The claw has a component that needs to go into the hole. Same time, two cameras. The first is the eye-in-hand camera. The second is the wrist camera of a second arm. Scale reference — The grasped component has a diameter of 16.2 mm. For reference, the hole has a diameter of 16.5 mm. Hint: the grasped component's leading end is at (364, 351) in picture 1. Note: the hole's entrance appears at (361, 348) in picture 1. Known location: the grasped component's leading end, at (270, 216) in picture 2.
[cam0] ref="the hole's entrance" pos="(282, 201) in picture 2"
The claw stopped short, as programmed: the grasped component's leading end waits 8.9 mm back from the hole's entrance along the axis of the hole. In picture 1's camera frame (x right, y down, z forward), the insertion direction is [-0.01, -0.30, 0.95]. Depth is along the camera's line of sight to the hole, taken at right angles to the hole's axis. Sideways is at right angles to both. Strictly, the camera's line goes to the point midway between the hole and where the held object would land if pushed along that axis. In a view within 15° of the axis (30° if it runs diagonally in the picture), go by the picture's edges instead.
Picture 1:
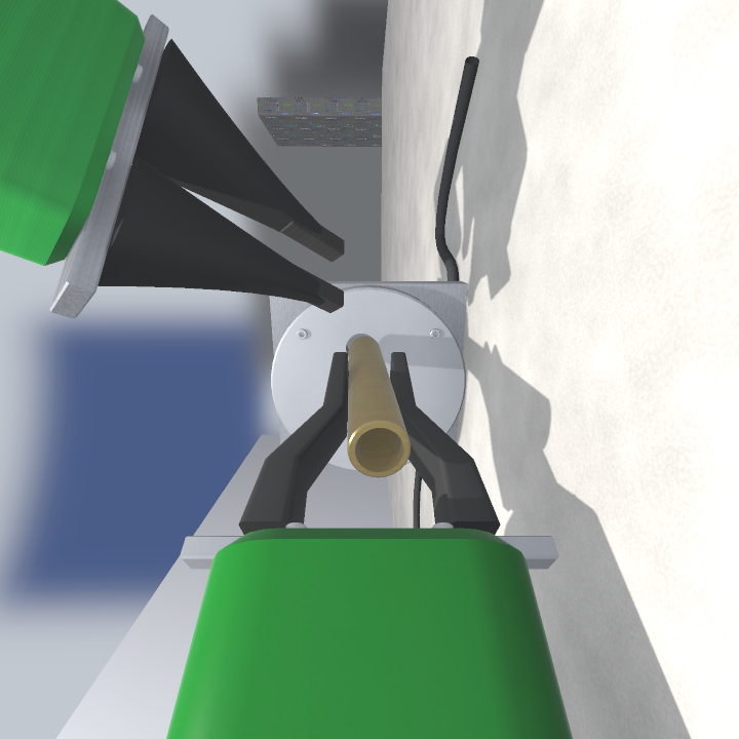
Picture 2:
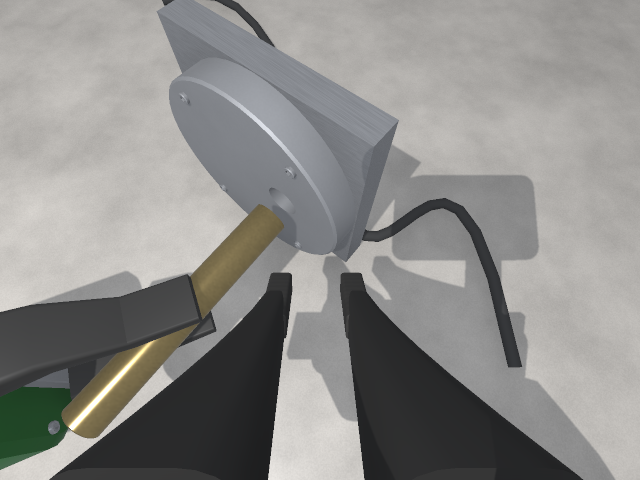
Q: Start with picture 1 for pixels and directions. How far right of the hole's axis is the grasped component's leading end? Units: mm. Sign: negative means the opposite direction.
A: 1.7

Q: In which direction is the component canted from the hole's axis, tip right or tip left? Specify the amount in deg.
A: left, 2 deg

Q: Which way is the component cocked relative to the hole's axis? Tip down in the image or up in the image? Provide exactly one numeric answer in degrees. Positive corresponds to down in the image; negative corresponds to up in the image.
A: 1

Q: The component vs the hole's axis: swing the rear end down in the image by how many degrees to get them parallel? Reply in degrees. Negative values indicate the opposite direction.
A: 1
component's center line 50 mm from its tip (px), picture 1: (369, 381)
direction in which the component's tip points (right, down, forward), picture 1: [-0.05, -0.28, 0.96]
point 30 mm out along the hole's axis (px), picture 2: (236, 246)
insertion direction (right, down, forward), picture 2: [0.63, -0.70, 0.33]
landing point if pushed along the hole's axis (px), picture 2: (283, 203)
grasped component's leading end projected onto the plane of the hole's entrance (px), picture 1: (364, 347)

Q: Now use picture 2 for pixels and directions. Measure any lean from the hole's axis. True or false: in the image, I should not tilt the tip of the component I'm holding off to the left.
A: True
